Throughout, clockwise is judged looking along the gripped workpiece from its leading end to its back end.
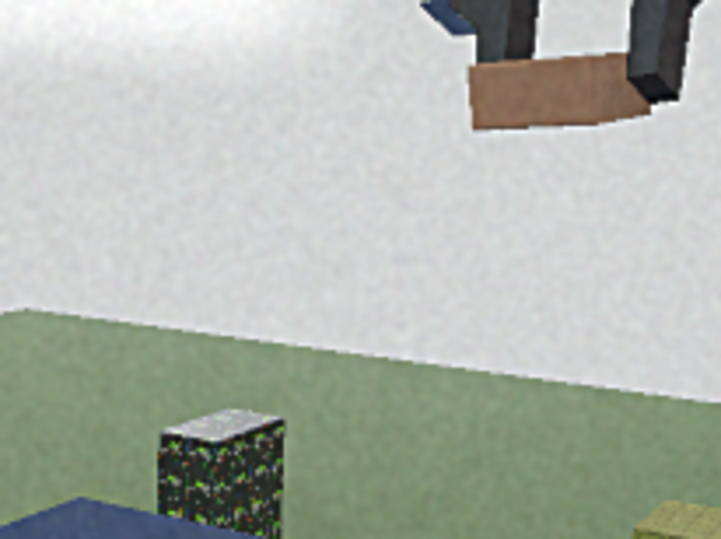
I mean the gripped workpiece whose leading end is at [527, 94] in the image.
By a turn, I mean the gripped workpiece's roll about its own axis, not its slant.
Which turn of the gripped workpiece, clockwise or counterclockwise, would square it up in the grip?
Counterclockwise
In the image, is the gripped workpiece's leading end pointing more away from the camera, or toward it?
Toward
